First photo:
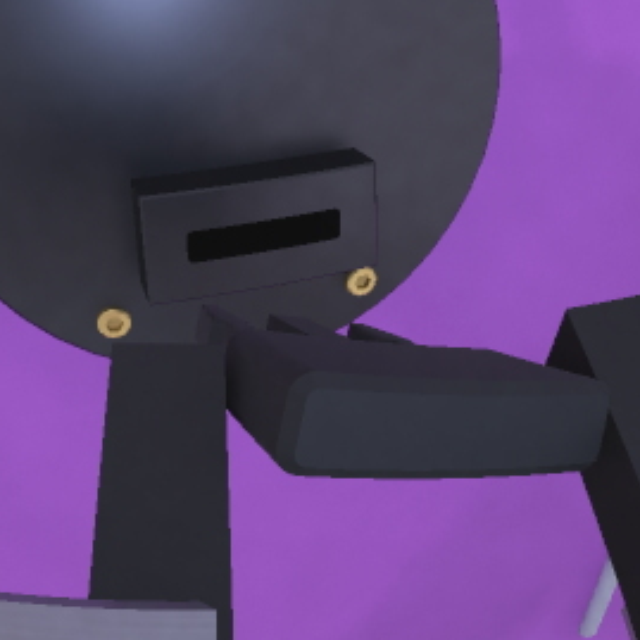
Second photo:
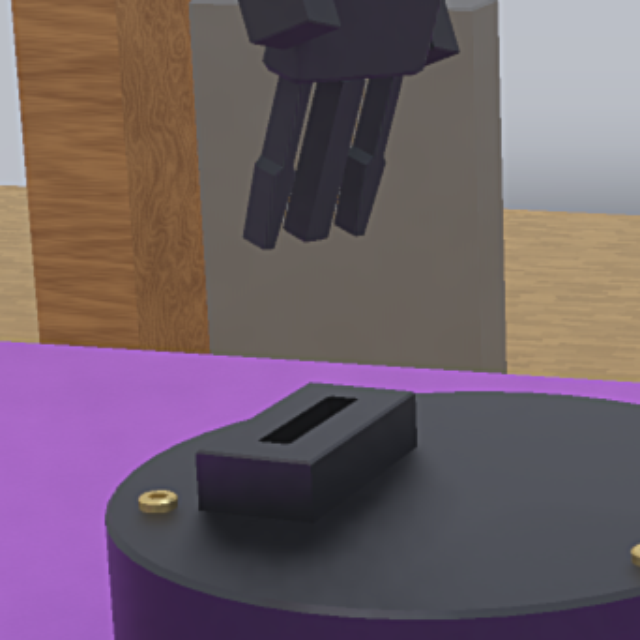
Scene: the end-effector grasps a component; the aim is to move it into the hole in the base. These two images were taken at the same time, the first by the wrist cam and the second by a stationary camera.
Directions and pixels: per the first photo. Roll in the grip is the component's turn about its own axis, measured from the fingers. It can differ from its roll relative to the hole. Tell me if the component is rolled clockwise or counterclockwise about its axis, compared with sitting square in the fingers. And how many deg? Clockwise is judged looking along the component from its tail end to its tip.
clockwise, 12°
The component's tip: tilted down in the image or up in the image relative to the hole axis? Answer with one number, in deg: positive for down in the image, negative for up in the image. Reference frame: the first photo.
+17
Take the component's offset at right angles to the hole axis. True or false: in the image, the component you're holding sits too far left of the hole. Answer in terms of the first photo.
True
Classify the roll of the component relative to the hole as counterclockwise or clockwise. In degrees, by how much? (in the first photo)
clockwise, 18°
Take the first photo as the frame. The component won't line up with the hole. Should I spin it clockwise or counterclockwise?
Spin it 18° counterclockwise.
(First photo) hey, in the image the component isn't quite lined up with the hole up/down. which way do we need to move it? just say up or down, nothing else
up
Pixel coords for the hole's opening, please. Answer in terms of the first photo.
[265, 236]
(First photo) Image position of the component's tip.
[282, 333]
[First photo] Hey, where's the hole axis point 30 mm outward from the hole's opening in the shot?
[339, 324]
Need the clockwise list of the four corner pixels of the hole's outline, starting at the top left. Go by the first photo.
[185, 232], [339, 207], [340, 237], [188, 263]
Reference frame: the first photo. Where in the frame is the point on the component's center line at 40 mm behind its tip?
[439, 419]
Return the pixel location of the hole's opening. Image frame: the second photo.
[309, 419]
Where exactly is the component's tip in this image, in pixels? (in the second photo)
[304, 236]
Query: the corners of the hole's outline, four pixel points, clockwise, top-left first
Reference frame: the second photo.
[256, 441], [328, 395], [360, 398], [289, 444]
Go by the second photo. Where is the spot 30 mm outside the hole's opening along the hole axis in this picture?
[299, 216]
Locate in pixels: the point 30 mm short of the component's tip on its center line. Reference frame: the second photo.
[351, 39]
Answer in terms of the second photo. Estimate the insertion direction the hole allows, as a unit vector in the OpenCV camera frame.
[0.01, 0.95, 0.30]
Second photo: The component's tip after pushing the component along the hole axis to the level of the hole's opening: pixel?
[313, 407]
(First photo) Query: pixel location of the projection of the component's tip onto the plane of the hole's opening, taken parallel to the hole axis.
[229, 255]
